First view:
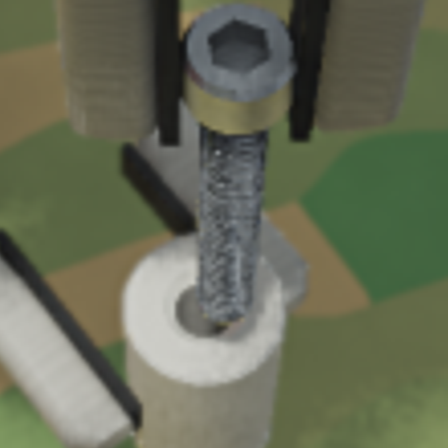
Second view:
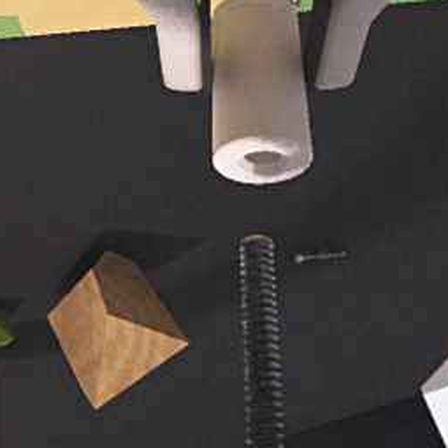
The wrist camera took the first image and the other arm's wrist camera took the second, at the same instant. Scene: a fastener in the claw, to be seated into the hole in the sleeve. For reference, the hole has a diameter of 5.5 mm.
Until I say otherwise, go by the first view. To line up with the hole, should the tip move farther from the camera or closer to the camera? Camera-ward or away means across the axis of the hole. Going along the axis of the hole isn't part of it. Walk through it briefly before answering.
The first view: tip at (224, 298), hole at (204, 305)
The second view: tip at (256, 241), hole at (262, 162)
Let g be the gap along the axis, d the offset away from the first view's camera, and s the offset to the right in the first view
s ≈ 1.8 mm
In the first view it looks 0.7 mm out along the axis: 0.41 g + 0.91 d - 0.01 s = 0.7
In the second view it looks 11.2 mm out along the axis: 0.89 g - 0.32 d + 0.32 s = 11.2
Solving: g = 10.5 mm, d = -3.9 mm
So: farther
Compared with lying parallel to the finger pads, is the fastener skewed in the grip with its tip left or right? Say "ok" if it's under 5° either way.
ok
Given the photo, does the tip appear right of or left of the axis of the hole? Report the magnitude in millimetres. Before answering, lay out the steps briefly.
Tip at (224, 298), hole at (204, 305)
Gap along the axis ≈ 10.5 mm
Pushed straight in, it lands at (221, 347)
Its miss has a component of 19.3 px right
Scale that way ≈ 10.98 px/mm
Offset = 19.3 / 10.98 = 1.8 mm
So: 1.8 mm right
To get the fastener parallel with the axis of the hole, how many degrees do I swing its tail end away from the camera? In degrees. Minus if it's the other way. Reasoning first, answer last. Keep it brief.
Tip at (224, 298)
30 mm back along its center line: (235, 115)
If it were straight, that would be at (236, 115)
The difference has a component of 0.3 px farther from the camera
At about 12.34 px/mm, that's 0.3 / 12.34 = 0.0 mm
Its tail end leans asin(0.0 / 30) = 0° that way
So: 0
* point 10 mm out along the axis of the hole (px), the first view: (206, 256)
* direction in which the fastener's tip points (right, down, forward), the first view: [0.01, 0.58, 0.82]
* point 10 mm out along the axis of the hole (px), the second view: (266, 226)
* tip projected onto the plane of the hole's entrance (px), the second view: (253, 175)
